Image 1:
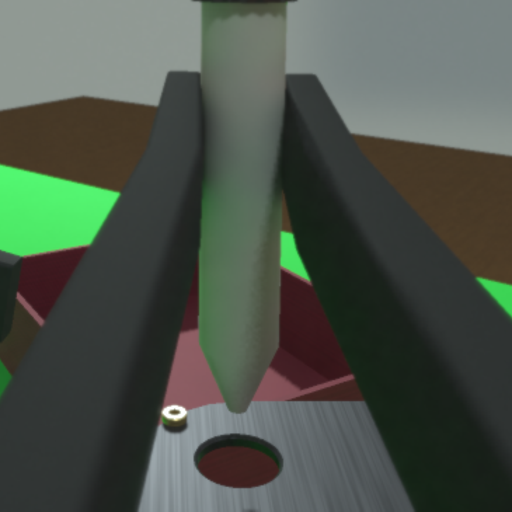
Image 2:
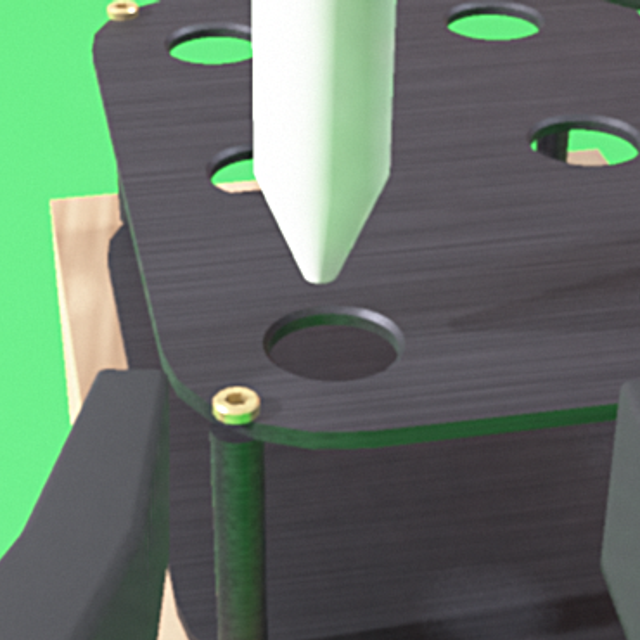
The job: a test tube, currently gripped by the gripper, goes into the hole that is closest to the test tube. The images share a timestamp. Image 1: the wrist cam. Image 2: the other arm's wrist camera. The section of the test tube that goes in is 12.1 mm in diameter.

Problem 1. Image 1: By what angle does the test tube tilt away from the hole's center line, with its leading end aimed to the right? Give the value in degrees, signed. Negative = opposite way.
0
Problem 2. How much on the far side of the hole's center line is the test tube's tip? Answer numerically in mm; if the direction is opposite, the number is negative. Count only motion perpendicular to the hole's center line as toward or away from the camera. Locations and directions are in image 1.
1.3
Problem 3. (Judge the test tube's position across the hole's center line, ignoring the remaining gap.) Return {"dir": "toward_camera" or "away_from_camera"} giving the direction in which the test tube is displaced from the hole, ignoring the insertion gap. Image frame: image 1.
{"dir": "away_from_camera"}
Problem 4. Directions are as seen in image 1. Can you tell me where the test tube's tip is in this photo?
(237, 408)
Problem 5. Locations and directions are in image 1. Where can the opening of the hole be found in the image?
(238, 459)
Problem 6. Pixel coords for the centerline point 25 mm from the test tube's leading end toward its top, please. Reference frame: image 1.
(240, 253)
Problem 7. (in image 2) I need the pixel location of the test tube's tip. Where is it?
(320, 274)
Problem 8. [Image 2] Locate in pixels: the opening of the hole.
(333, 342)
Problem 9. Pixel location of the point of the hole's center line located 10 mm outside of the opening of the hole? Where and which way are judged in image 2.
(334, 251)
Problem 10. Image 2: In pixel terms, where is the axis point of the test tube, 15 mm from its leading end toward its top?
(322, 128)
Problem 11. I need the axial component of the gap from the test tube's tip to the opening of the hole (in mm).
7.7 mm
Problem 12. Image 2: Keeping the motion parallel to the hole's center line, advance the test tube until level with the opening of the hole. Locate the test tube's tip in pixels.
(320, 344)
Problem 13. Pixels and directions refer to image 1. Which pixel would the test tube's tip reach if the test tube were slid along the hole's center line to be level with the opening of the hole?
(236, 454)
